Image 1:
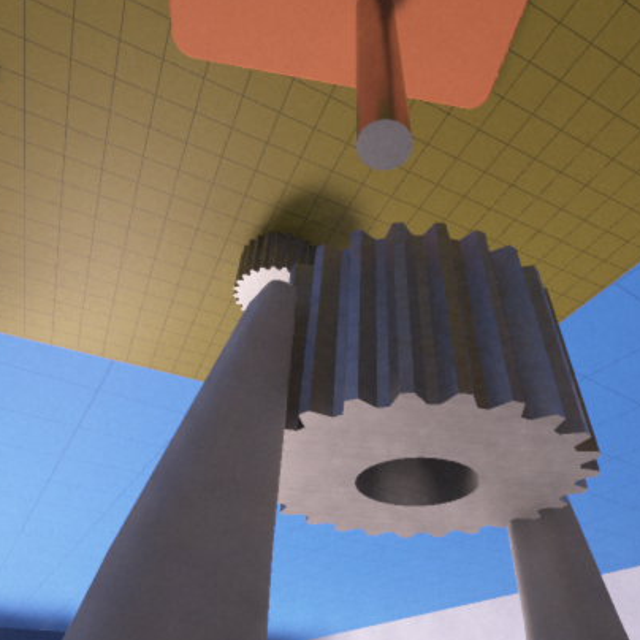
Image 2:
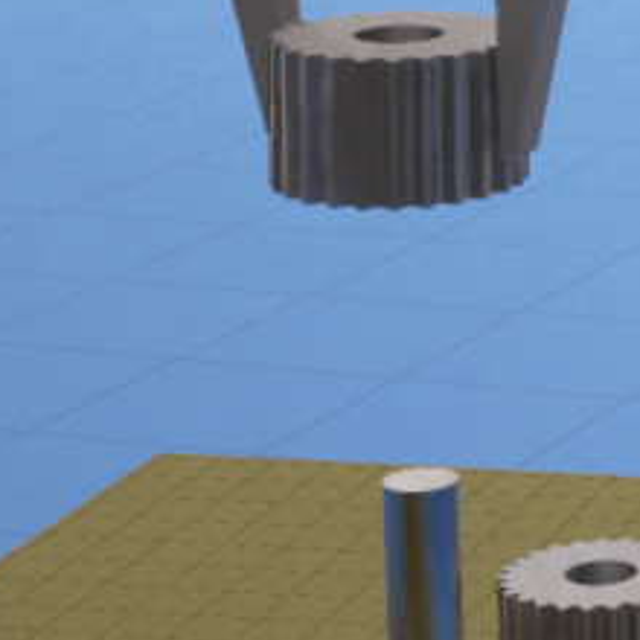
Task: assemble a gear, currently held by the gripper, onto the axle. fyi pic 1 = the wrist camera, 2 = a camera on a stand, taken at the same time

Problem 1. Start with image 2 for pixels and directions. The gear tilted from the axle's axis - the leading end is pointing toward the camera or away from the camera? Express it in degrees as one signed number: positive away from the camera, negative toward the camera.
1
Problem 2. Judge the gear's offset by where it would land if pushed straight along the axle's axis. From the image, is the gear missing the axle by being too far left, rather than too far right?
Yes
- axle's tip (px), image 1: [384, 145]
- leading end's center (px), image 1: [407, 329]
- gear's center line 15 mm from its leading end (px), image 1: [413, 434]
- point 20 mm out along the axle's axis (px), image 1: [389, 214]
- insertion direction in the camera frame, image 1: [0.00, -0.76, 0.65]
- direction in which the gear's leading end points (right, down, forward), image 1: [0.02, -0.75, 0.66]
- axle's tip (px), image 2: [420, 479]
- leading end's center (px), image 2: [400, 179]
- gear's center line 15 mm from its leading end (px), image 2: [399, 73]
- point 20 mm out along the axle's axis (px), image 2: [415, 340]
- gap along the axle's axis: 43 mm
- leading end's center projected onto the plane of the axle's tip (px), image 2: [410, 479]
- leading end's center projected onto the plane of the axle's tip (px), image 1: [391, 148]
